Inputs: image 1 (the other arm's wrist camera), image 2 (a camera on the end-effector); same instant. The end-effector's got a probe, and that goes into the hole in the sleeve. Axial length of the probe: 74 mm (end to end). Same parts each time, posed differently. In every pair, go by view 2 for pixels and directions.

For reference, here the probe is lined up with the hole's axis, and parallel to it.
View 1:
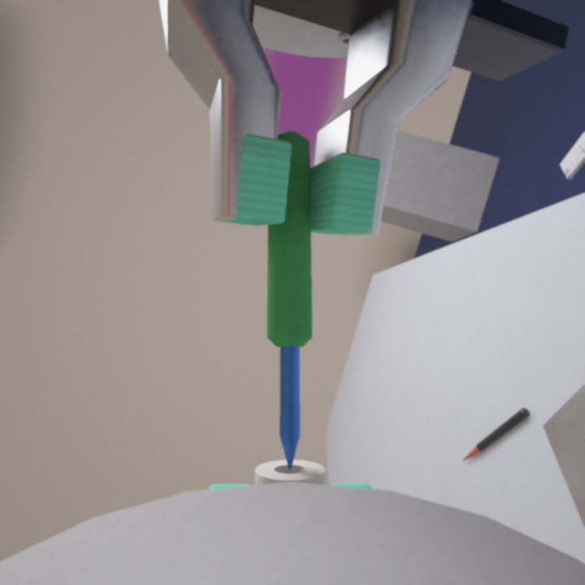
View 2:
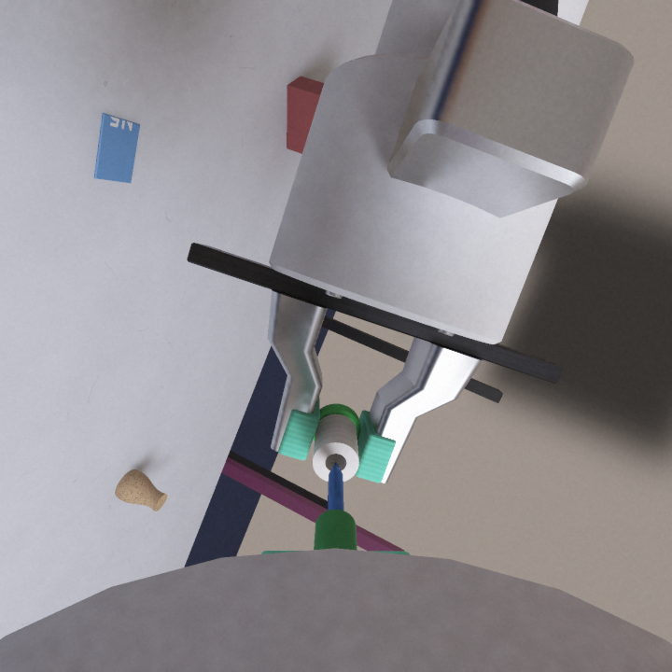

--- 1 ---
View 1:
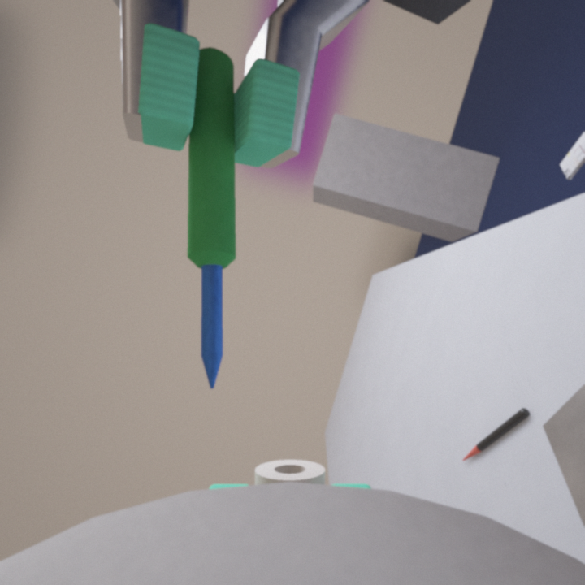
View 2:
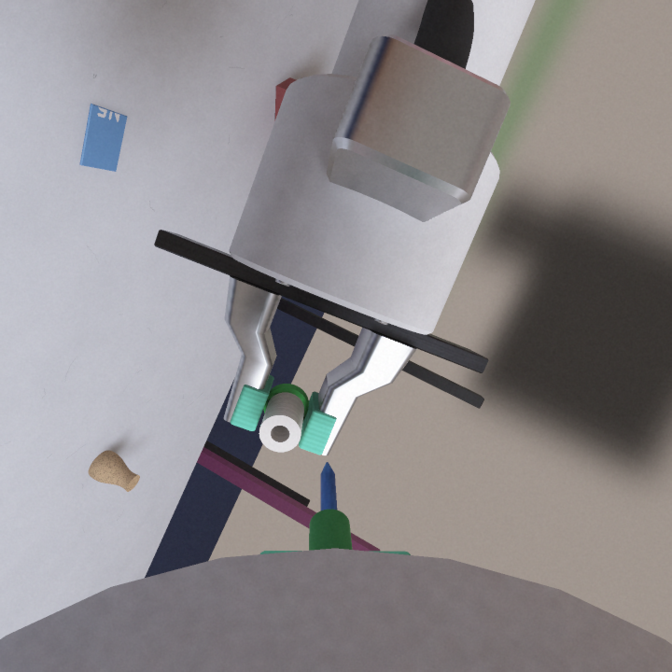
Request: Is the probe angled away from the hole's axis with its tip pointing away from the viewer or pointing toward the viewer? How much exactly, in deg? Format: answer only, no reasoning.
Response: 0 deg
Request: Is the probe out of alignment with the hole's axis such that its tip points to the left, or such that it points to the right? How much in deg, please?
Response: left, 2 deg
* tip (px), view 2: x=327, y=462
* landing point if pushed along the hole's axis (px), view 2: x=327, y=434
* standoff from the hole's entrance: 16.4 mm

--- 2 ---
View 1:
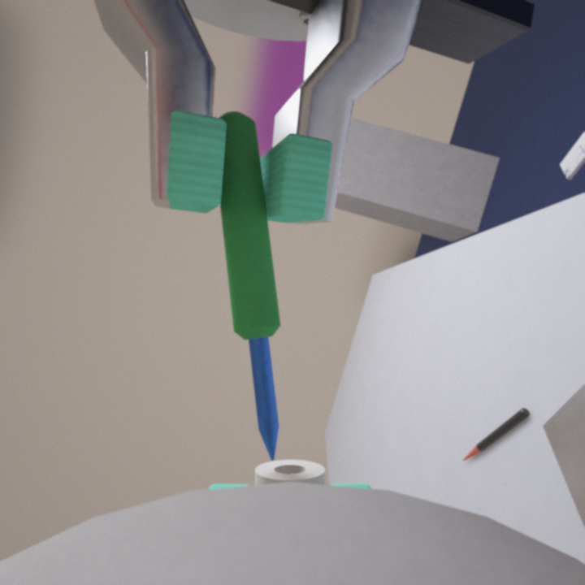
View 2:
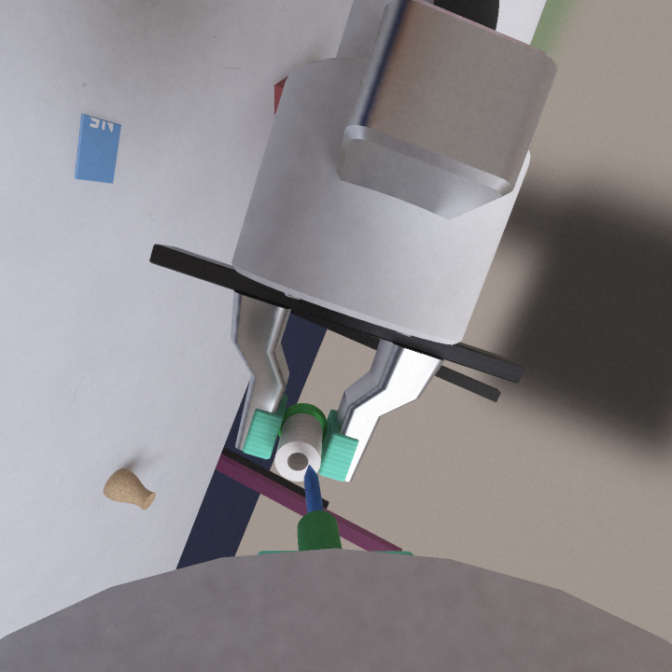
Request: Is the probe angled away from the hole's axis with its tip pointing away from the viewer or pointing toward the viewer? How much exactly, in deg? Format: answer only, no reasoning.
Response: away, 2 deg
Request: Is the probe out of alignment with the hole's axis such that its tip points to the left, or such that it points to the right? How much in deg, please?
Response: left, 8 deg
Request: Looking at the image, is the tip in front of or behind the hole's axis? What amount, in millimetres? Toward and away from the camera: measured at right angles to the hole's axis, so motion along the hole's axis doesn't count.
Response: in front, 0.6 mm
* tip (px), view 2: x=309, y=465
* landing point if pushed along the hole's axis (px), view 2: x=309, y=461
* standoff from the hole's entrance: 2.1 mm

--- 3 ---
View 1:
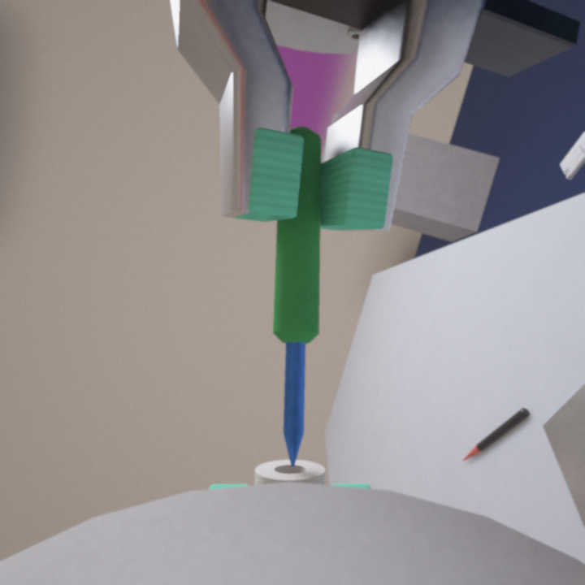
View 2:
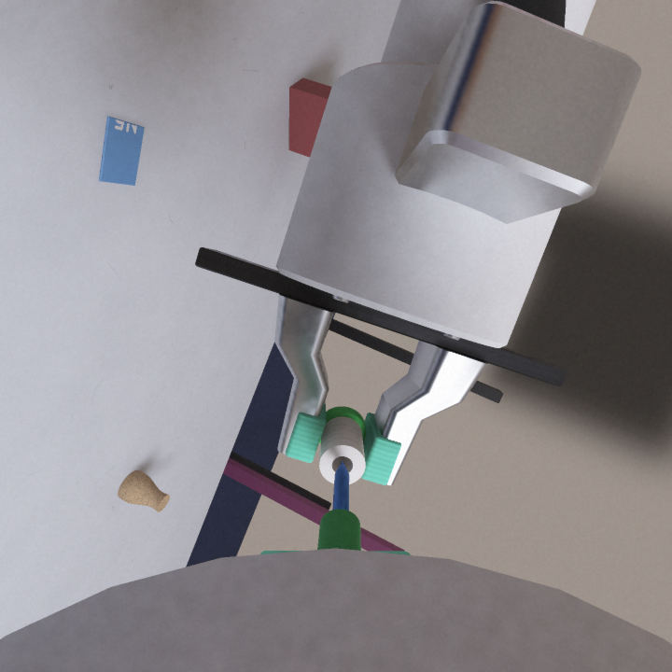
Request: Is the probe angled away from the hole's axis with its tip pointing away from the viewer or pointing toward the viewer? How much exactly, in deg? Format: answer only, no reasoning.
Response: 0 deg
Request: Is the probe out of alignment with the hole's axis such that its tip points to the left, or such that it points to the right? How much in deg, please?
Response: right, 2 deg
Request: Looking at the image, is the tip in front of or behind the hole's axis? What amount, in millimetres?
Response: in front, 1.7 mm
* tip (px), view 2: x=342, y=462
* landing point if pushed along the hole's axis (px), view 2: x=342, y=460
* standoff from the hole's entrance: 0.9 mm
